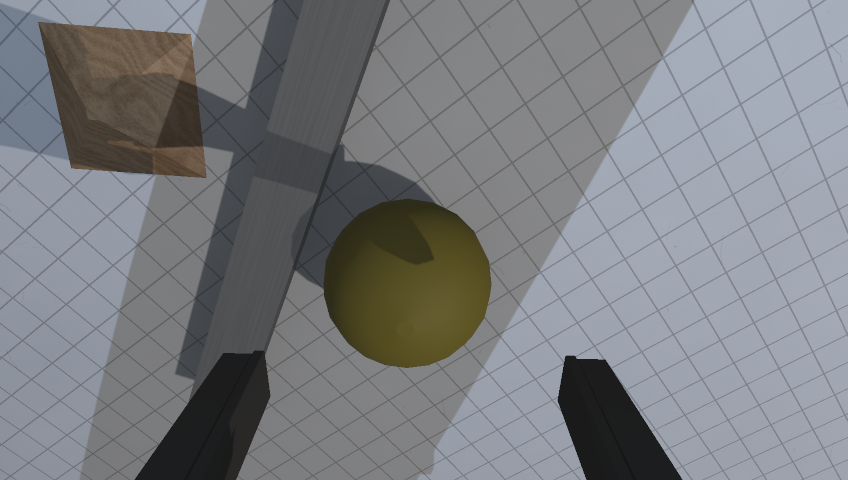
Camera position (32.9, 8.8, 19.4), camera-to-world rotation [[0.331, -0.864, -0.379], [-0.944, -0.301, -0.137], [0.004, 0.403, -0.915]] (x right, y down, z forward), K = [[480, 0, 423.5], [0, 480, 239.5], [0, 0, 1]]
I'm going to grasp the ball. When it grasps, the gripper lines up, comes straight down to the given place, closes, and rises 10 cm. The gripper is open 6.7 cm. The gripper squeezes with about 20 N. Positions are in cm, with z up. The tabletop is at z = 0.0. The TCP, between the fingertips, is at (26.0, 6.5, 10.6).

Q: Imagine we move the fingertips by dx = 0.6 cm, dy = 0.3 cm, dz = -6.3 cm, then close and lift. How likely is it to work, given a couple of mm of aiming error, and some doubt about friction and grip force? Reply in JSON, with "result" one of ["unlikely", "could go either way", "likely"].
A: {"result": "unlikely"}
